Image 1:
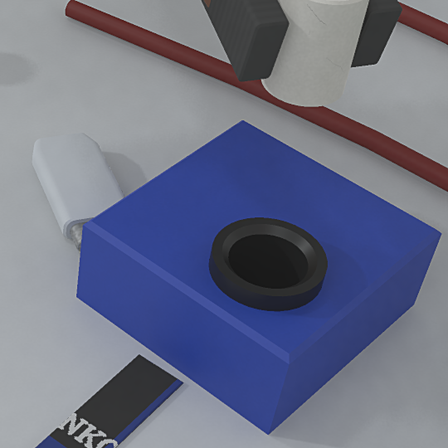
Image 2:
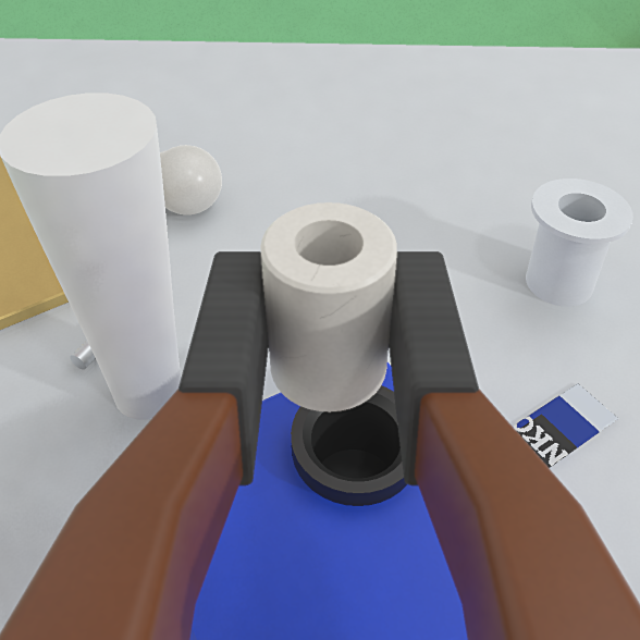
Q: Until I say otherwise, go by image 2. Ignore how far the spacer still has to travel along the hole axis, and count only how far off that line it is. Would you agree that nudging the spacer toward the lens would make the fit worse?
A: Yes
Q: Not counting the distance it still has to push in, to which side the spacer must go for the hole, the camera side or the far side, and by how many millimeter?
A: To the far side, 14.7 mm.
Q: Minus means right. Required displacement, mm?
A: -5.8 mm
